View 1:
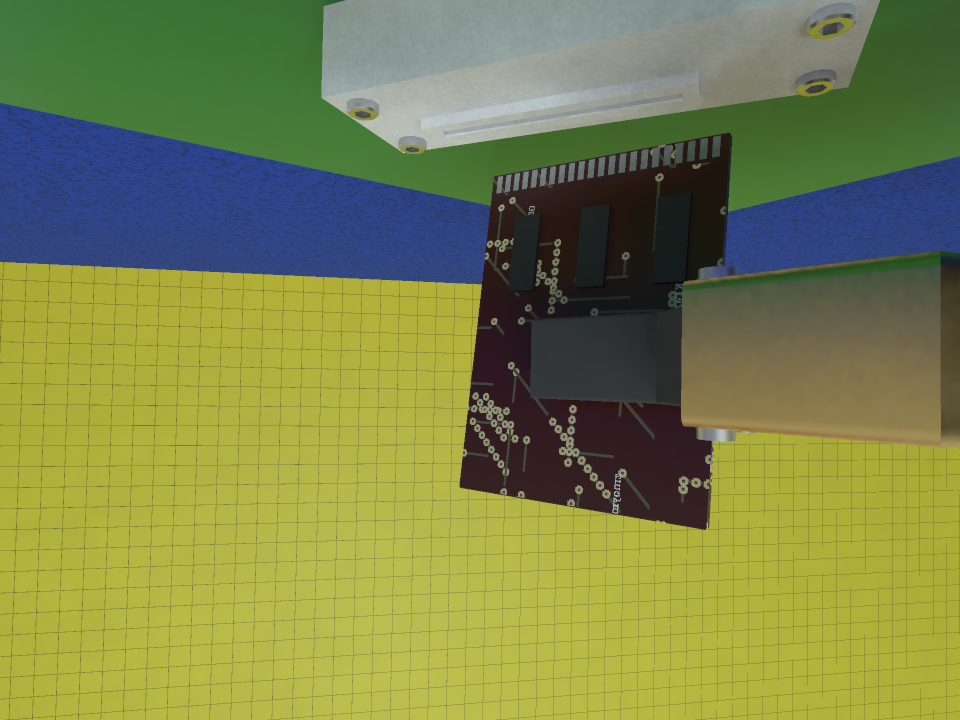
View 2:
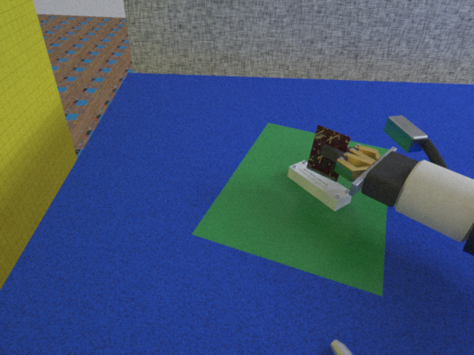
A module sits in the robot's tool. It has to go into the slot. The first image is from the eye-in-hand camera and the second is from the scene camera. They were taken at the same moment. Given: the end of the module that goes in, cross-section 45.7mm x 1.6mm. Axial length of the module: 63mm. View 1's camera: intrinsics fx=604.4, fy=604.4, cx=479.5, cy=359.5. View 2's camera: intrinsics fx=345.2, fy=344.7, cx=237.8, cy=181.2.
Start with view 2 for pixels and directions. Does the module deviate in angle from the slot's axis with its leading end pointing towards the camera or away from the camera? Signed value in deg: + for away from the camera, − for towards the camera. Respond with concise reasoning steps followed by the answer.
If it were straight, the module would be seen about 56° from end-on
It's seen about 63° from end-on
Its rear end leans 63 - 56 = 7° away from the camera, so its leading end points towards the camera
=> -7
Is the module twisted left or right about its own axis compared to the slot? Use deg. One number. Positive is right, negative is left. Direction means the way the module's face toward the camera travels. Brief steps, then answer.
Across its leading end, its midline runs from (306, 168) to (336, 182)
Matched to the slot, that would run from (308, 167) to (334, 183)
So it's rolled about 11° right
=> 11
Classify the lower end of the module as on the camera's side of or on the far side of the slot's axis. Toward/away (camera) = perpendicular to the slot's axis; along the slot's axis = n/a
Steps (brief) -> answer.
View 2: leading end at (321, 175), slot at (315, 176)
View 1: leading end at (599, 158), slot at (553, 117)
Let g be the gap along the axis, d the offset away from view 2's camera, and s the offset to the right in view 2
s ≈ 7.0 mm
In view 2 it looks 4.0 mm out along the axis: 0.82 g + 0.57 d - 0.01 s = 4.0
In view 1 it looks 7.2 mm out along the axis: 0.92 g - 0.24 d - 0.31 s = 7.2
Solving: g = 8.8 mm, d = -5.5 mm
=> Camera's side
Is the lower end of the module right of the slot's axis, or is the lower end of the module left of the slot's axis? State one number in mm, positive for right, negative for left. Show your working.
Leading end at (321, 175), slot at (315, 176)
Gap along the axis ≈ 8.8 mm
Pushed straight in, it lands at (319, 180)
Its miss has a component of 5.3 px right
Scale that way ≈ 0.76 px/mm
Offset = 5.3 / 0.76 = 7.0 mm
=> 7.0
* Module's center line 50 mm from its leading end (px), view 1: (575, 430)
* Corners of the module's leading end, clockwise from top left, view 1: (495, 175), (727, 131), (730, 136), (499, 178)
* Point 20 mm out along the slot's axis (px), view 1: (551, 222)
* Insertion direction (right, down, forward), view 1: [0.02, -1.00, 0.03]
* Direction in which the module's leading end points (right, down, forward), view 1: [0.11, -0.99, 0.13]
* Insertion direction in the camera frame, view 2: [-0.05, 0.79, 0.61]
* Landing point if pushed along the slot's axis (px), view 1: (600, 110)
